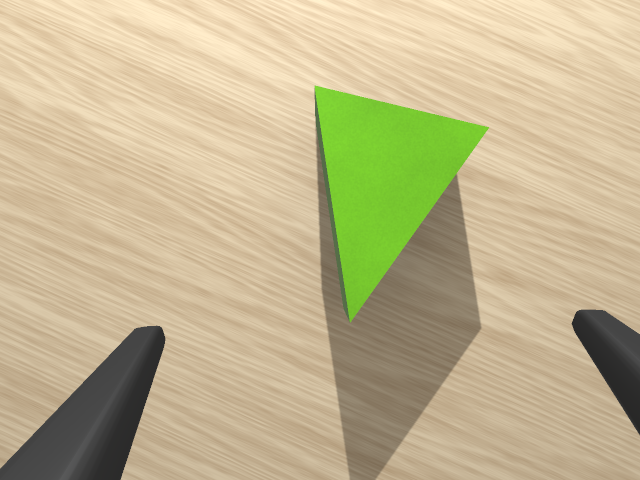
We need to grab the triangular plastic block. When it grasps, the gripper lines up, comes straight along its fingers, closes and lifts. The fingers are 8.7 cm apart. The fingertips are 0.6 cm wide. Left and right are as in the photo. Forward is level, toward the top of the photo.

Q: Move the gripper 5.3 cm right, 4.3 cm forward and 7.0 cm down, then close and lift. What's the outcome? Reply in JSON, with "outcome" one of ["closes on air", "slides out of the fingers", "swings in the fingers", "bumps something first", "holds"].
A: {"outcome": "bumps something first"}

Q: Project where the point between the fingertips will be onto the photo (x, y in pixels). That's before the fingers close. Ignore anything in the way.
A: (488, 181)

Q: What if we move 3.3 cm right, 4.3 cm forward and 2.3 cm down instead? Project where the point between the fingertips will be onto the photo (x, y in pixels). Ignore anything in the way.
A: (482, 152)
